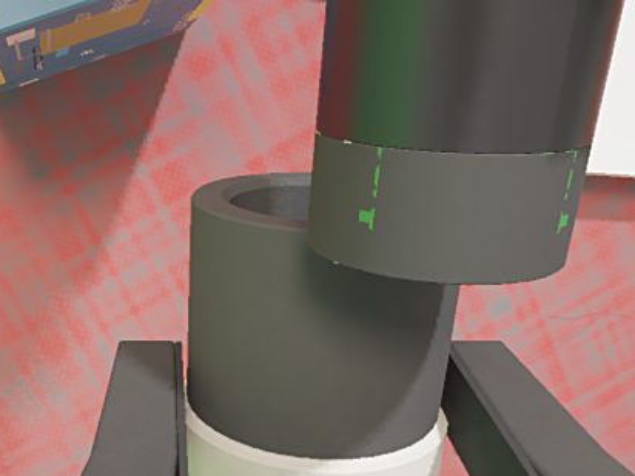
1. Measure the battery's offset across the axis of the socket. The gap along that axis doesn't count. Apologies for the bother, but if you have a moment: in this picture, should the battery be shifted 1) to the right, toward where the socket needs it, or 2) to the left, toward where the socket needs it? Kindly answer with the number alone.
2

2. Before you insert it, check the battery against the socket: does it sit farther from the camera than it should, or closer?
Closer

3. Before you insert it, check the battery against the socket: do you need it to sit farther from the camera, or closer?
Farther

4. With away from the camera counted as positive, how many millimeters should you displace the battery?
23.9 mm
